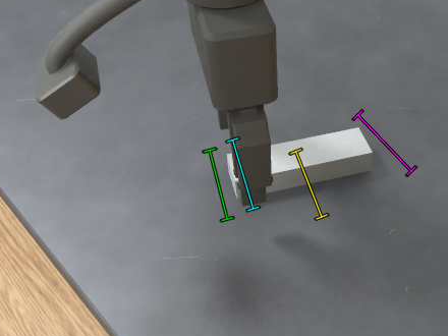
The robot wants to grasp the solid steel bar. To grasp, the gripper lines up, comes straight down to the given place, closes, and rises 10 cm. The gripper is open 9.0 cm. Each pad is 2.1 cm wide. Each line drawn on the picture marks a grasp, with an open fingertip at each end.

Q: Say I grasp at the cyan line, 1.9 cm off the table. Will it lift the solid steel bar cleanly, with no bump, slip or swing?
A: No
